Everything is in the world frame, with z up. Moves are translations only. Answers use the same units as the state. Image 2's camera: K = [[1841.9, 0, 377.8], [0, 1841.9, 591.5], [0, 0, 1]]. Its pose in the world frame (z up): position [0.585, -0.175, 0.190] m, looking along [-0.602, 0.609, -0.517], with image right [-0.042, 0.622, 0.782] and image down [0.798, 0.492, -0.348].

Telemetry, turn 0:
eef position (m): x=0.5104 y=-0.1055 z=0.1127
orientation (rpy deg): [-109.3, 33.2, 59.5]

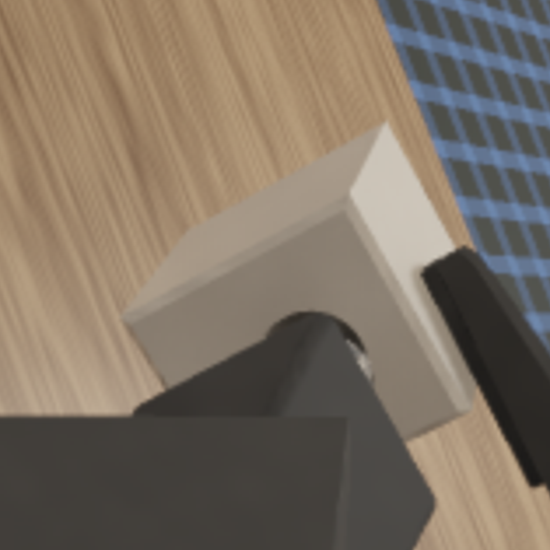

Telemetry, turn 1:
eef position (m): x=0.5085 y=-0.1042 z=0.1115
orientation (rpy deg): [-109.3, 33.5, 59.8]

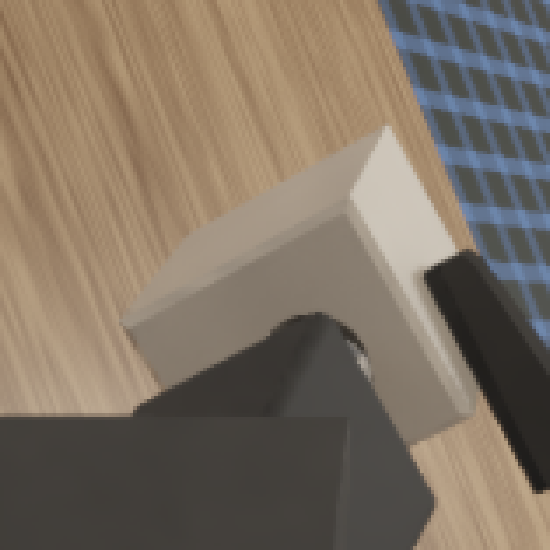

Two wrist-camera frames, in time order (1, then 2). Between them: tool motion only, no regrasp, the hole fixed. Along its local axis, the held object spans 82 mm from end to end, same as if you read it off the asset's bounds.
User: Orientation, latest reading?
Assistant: [-109.3, 33.5, 59.8]
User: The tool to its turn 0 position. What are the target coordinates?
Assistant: x=0.5104 y=-0.1055 z=0.1127
